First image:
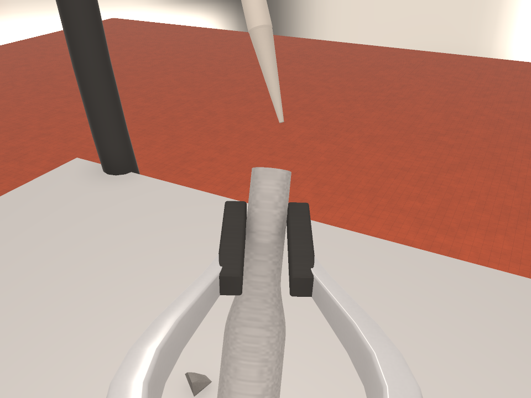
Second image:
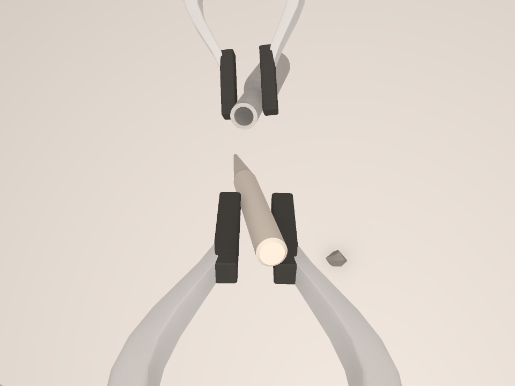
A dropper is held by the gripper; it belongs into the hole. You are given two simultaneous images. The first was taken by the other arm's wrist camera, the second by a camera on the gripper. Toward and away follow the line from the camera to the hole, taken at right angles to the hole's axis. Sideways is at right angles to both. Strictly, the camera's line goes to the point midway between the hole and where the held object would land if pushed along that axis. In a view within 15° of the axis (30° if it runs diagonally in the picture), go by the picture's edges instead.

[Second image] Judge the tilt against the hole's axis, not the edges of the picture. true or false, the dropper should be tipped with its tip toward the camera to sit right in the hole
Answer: true
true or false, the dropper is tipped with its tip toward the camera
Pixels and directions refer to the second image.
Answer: false
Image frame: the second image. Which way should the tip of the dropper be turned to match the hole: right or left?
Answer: Right
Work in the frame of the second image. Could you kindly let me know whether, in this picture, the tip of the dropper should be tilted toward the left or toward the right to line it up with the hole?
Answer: The tip should be tilted toward the right.
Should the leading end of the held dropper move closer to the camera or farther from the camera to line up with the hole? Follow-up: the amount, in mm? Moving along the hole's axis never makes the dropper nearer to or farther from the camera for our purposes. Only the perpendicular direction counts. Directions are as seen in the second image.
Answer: 12.1 mm closer
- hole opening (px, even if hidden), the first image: [271, 170]
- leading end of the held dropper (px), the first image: [281, 122]
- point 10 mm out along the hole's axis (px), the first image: [274, 143]
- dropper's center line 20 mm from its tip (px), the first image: [270, 73]
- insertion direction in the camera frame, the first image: [-0.10, 0.99, -0.08]
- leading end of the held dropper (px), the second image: [235, 155]
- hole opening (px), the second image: [243, 116]
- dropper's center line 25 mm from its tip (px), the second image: [241, 171]
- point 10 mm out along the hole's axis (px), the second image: [240, 122]
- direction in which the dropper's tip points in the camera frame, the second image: [-0.16, -0.35, 0.92]
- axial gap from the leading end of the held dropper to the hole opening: 21.3 mm
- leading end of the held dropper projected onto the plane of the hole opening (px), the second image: [243, 140]
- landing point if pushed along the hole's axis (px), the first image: [276, 175]
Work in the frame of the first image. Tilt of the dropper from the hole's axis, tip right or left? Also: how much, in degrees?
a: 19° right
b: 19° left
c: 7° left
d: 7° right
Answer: a
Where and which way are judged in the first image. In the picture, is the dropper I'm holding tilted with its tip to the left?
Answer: No
